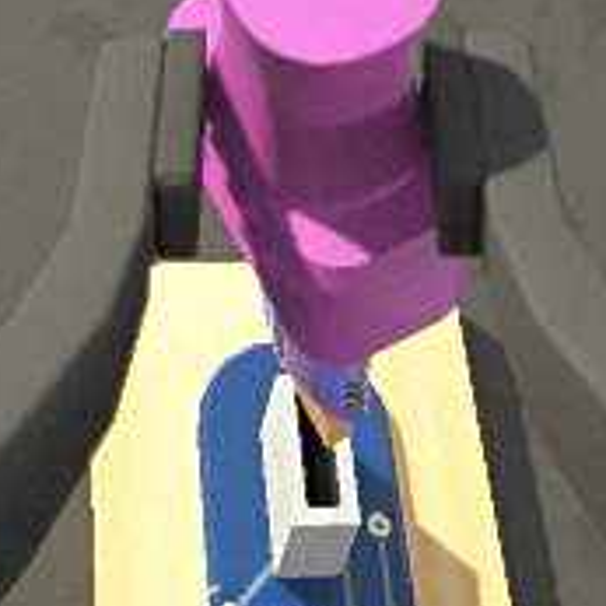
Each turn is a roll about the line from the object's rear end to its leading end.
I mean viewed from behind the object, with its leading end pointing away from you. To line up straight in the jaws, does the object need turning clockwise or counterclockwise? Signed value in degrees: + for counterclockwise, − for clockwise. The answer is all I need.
-27
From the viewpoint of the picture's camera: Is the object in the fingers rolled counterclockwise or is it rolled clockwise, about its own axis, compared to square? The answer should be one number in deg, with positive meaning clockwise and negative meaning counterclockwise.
-27
